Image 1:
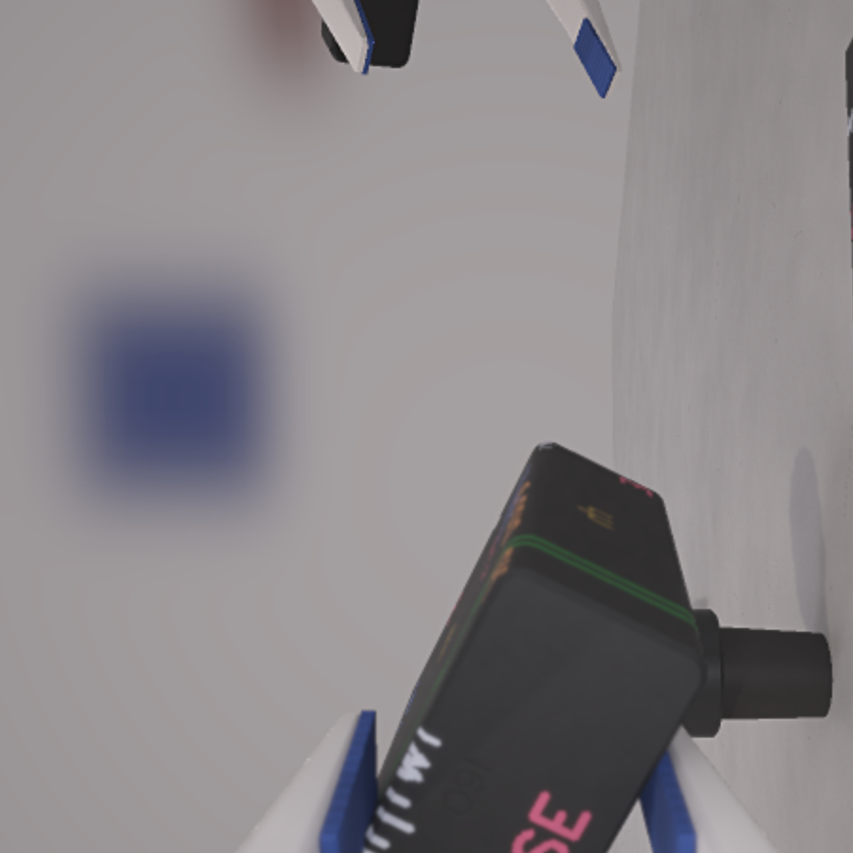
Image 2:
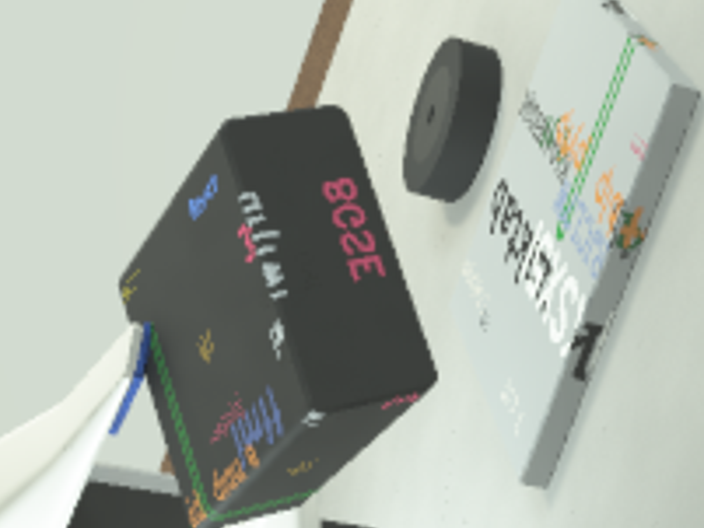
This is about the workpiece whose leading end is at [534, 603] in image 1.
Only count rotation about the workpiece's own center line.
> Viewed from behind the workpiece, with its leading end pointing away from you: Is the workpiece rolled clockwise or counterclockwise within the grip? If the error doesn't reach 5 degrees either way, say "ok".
Clockwise
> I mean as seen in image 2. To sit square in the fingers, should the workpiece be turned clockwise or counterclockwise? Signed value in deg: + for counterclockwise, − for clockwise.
-25.8
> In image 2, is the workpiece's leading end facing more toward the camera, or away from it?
Toward
